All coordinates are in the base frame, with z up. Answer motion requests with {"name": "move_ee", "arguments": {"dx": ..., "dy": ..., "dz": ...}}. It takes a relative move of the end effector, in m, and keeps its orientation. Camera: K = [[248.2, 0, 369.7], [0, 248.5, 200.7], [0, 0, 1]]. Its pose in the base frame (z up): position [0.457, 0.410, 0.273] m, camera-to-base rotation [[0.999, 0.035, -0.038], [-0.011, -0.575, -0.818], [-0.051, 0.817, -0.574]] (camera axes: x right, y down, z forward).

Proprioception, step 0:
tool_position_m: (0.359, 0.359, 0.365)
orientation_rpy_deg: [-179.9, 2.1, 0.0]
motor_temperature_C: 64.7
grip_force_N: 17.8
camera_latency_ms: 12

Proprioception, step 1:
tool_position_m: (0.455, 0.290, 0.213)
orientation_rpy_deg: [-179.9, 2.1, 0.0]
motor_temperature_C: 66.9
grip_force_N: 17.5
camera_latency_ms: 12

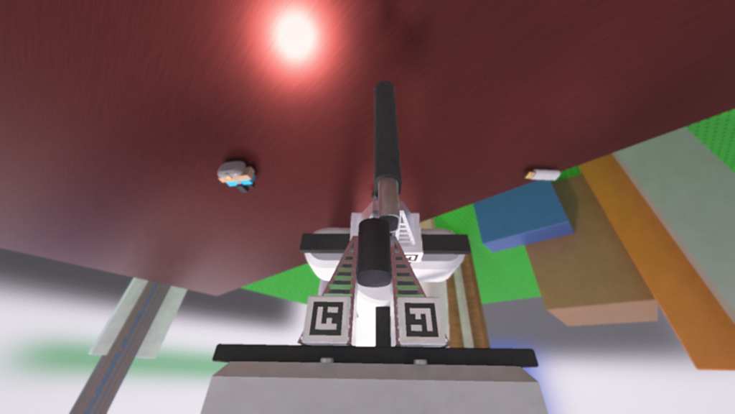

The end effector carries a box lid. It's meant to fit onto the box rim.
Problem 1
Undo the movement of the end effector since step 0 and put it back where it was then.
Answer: {"name": "move_ee", "arguments": {"dx": -0.096, "dy": 0.069, "dz": 0.152}}
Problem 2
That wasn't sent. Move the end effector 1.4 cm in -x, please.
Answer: {"name": "move_ee", "arguments": {"dx": -0.014, "dy": 0.000, "dz": 0.000}}
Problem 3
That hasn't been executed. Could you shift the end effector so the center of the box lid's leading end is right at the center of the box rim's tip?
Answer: {"name": "move_ee", "arguments": {"dx": 0.008, "dy": 0.003, "dz": -0.002}}
